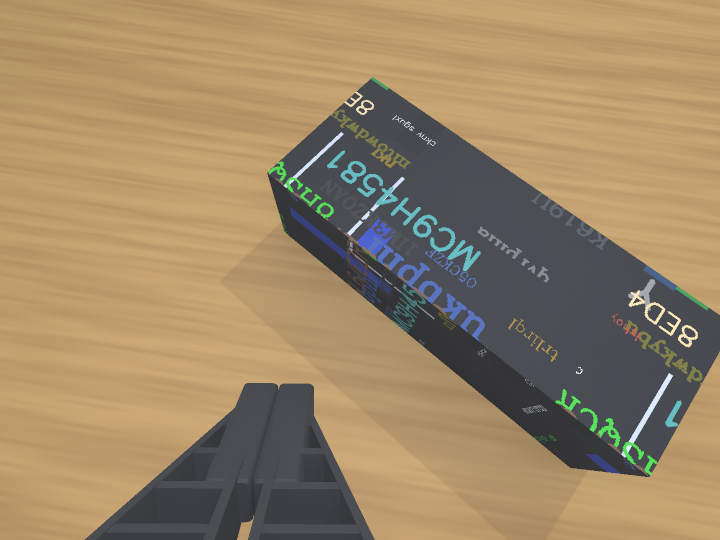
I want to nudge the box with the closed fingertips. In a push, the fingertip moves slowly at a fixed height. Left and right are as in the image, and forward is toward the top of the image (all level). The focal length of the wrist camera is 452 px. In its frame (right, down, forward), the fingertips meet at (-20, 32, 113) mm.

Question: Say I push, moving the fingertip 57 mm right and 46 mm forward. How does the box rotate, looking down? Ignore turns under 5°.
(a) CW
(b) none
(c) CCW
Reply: a

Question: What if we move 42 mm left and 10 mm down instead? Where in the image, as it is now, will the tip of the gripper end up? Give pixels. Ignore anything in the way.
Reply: (126, 402)

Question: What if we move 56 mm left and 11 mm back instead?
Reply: (41, 445)
